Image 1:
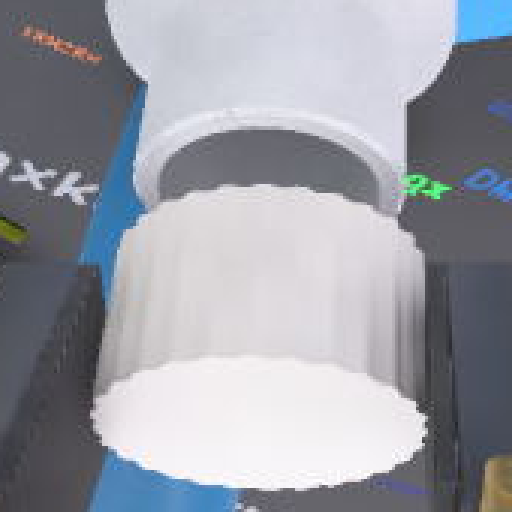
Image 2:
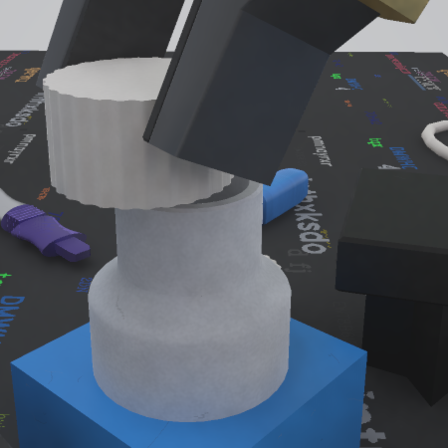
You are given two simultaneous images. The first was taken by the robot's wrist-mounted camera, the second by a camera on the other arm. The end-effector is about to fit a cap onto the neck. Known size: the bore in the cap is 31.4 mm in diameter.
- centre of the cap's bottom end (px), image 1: (272, 268)
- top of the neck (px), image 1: (269, 193)
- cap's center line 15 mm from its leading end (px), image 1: (263, 390)
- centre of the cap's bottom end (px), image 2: (143, 173)
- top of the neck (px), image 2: (188, 180)
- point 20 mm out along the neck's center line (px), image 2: (187, 85)
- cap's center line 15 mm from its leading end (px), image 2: (140, 99)
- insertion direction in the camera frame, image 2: [0.00, 0.94, 0.34]
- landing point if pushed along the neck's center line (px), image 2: (143, 190)
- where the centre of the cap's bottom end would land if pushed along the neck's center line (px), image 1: (274, 241)
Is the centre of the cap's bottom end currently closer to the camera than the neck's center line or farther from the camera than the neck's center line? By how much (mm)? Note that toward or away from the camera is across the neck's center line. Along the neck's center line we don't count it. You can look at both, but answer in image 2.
closer, 5.1 mm
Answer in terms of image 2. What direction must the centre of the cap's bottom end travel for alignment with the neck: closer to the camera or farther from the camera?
farther
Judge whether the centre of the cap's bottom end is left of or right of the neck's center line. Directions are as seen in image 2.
left
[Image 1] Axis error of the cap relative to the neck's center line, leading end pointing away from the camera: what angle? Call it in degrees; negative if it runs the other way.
0
